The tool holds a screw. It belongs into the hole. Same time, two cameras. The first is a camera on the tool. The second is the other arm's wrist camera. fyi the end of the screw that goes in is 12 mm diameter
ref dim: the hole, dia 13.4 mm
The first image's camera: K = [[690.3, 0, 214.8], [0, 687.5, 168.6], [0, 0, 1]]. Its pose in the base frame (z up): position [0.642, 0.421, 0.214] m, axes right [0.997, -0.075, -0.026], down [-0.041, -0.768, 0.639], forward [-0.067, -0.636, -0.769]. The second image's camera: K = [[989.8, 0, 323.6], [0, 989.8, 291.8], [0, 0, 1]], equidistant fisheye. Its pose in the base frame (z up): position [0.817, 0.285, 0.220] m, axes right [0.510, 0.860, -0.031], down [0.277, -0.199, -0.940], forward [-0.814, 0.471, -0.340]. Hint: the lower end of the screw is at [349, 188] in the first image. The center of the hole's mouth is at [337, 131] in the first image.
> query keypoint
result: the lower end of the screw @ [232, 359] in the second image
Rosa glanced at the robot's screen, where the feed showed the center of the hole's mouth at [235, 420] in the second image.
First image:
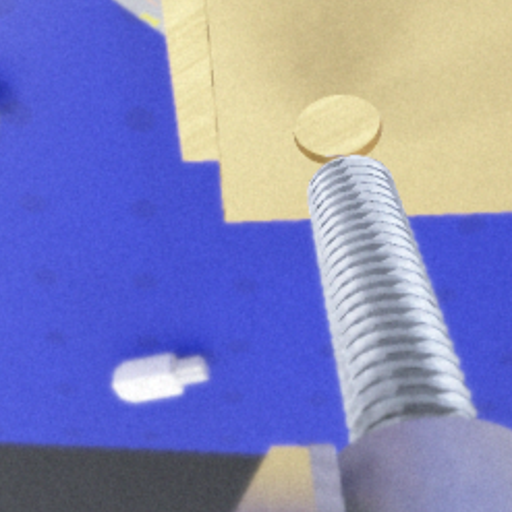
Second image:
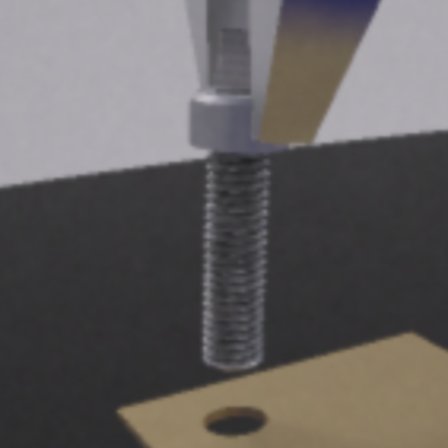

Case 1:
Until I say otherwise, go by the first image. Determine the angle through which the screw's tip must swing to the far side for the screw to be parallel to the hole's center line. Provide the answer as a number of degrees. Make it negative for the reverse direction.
-5

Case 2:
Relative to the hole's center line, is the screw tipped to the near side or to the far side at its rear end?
Near side

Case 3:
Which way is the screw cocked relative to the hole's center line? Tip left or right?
Left
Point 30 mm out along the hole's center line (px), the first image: [365, 281]
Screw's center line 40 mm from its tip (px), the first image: [419, 453]
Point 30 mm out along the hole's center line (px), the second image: [225, 280]
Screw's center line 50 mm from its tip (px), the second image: [240, 105]
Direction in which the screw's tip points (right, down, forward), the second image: [-0.06, 0.95, 0.32]
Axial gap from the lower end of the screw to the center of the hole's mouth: 13.6 mm
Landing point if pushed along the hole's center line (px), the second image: [237, 420]
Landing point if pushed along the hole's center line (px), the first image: [338, 129]

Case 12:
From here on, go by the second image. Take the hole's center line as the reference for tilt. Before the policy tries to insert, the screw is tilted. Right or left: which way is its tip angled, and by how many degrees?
Left, 5 degrees

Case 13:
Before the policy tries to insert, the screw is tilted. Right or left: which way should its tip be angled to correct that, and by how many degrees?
Right, 5 degrees
